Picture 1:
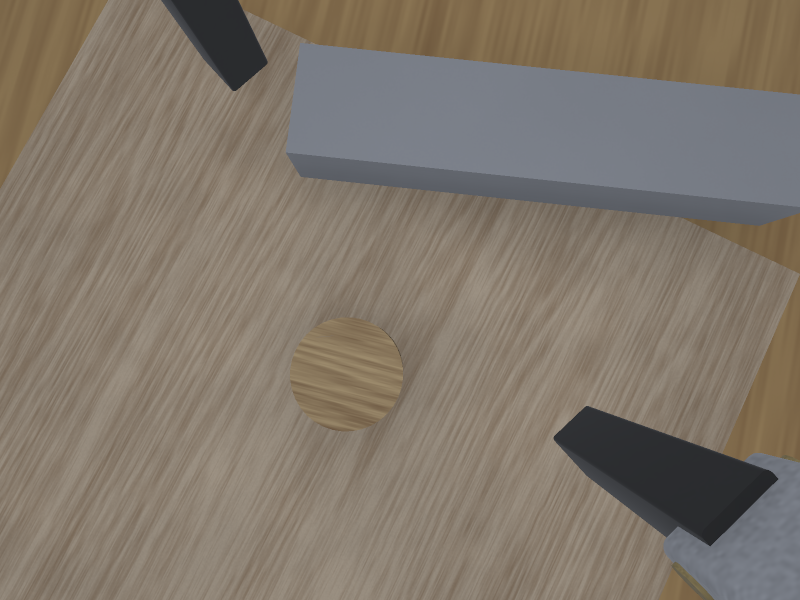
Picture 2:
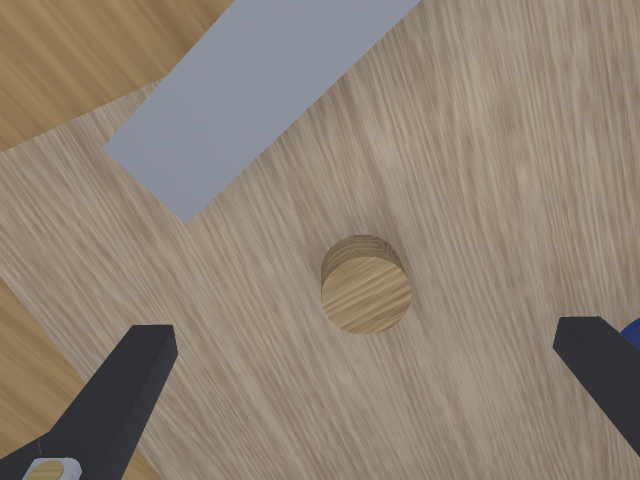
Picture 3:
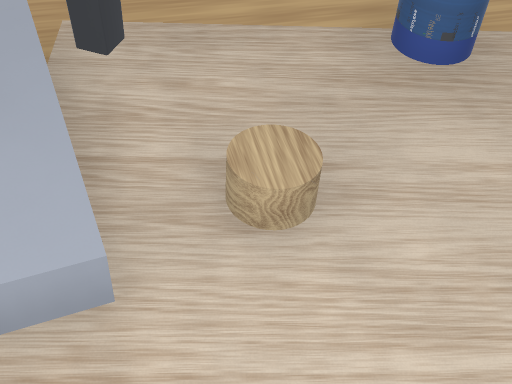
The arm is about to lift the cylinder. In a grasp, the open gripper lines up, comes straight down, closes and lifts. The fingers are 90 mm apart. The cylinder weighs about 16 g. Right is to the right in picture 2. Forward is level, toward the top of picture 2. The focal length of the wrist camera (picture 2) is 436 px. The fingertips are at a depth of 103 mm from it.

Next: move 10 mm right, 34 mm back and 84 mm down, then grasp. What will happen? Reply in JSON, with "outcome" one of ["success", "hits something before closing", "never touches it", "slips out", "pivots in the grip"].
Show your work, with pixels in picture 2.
Open fingertips: (265, 289) and (467, 285)
Their height above the table: 15 mm
Way in: clear.
The fingers overlap it by 9 mm from their tips.
Width at the pads: 37 mm
Once gripped, the pads press on it head-on.
Weight: about 16 g
Center of mass: (363, 283), 0 mm horizontally from the middle of where it's gripped
The pads can hold that.
Answer: {"outcome": "success"}
